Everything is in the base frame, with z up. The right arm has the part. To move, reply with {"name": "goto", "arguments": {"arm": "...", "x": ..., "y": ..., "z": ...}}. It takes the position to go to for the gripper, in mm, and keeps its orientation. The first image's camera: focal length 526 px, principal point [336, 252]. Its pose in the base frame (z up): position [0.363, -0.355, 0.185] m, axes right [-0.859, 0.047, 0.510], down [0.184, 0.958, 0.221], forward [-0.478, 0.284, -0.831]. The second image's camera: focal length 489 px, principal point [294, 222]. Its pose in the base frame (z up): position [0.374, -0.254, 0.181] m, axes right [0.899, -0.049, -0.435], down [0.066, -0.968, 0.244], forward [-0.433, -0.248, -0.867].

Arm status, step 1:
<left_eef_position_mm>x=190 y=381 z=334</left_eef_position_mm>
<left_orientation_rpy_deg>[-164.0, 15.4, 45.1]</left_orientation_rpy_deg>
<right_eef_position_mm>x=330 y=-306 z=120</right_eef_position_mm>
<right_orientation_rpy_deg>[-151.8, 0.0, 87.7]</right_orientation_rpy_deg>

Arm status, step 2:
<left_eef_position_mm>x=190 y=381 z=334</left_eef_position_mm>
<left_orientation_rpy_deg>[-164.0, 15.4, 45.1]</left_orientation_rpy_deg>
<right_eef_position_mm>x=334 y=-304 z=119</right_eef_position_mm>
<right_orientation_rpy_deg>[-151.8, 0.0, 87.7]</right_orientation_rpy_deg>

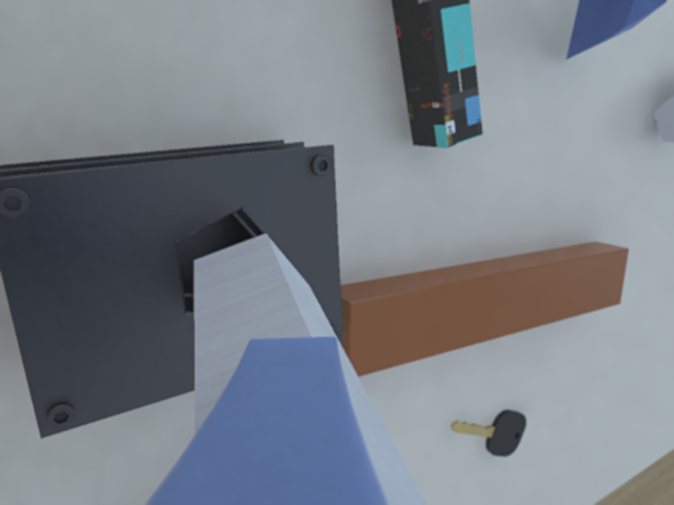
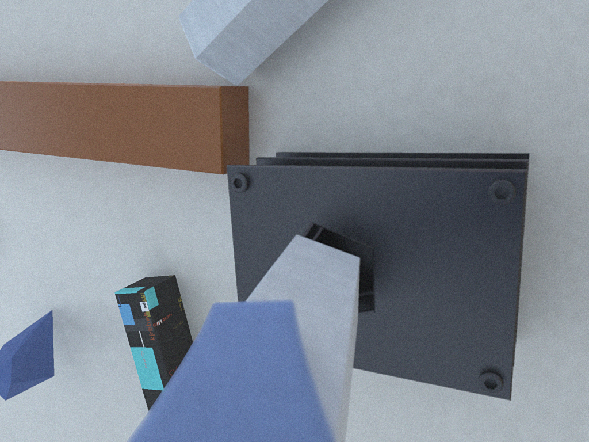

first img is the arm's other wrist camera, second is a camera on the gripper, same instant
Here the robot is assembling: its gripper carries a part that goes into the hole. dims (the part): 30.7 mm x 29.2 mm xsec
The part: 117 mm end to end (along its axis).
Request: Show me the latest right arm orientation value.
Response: [-151.8, 0.0, 87.7]
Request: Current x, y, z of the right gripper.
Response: x=334 y=-304 z=119
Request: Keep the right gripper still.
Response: {"name": "goto", "arguments": {"arm": "right", "x": 334, "y": -304, "z": 119}}
